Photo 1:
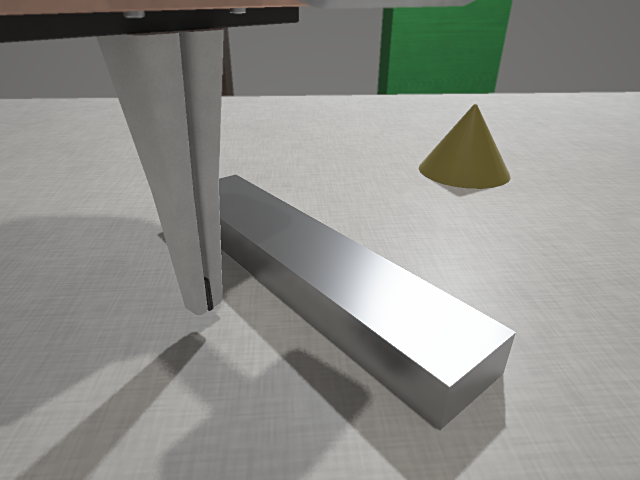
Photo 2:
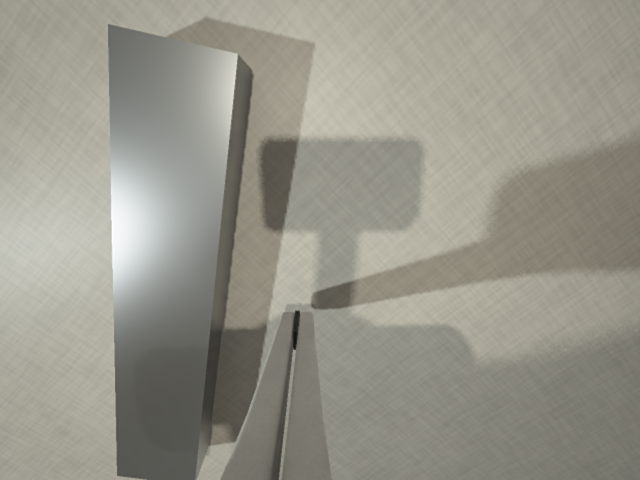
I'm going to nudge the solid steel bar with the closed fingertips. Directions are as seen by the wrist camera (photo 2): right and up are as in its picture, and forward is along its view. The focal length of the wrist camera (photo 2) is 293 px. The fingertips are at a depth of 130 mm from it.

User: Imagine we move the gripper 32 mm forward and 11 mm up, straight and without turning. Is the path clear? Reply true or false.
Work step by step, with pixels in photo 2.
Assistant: Path of the gripper's tip: (297, 319) to (301, 284)
Height above the table: 10 mm to -24 mm
After 10 mm, a finger hits the table at (300, 298).
Answer: false
